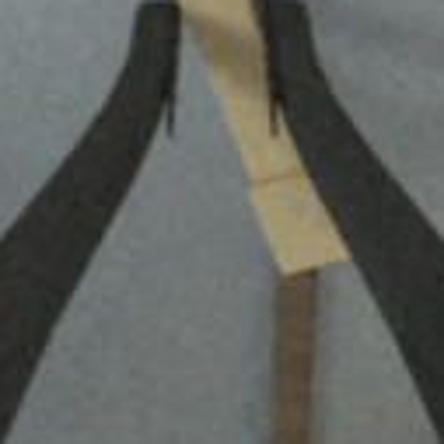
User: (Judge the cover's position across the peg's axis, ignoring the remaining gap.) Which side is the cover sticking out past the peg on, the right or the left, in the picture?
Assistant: right
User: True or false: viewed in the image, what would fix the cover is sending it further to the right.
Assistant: False
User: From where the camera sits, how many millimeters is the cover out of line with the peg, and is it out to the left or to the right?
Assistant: 3.1 mm, to the right
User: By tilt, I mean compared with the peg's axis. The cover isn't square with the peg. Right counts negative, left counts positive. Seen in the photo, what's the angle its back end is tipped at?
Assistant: 21°
